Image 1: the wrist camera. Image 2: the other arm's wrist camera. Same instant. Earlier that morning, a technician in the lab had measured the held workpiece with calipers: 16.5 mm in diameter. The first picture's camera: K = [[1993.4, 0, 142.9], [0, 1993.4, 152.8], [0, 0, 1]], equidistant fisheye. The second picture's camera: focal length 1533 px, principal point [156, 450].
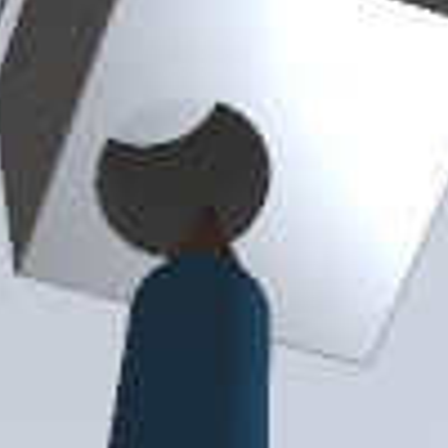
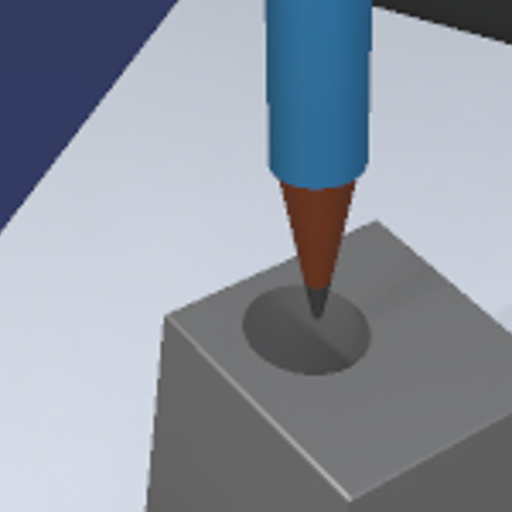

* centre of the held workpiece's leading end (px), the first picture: [209, 212]
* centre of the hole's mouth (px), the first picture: [183, 179]
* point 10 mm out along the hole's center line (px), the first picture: [193, 210]
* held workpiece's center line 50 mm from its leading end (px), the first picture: [193, 391]
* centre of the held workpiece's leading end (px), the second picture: [317, 316]
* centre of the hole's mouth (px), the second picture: [306, 328]
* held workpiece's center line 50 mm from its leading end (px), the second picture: [318, 61]
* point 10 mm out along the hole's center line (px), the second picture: [314, 288]
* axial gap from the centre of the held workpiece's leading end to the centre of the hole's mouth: 6.2 mm
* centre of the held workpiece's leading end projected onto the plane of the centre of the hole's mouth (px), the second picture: [312, 341]
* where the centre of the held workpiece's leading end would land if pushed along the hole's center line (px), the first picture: [202, 193]
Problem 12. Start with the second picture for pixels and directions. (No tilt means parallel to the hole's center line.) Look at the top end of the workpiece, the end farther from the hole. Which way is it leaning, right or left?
Left
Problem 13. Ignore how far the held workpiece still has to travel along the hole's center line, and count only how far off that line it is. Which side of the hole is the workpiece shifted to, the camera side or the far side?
The camera side, 3.0 mm.
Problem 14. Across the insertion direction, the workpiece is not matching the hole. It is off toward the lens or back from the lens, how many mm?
Toward the lens, 3.0 mm.
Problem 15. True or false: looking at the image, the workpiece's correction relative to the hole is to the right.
False
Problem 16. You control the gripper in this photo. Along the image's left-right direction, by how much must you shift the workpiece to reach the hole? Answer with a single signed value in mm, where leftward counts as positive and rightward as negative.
+1.5 mm
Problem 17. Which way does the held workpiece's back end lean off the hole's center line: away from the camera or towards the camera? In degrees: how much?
away, 6 degrees
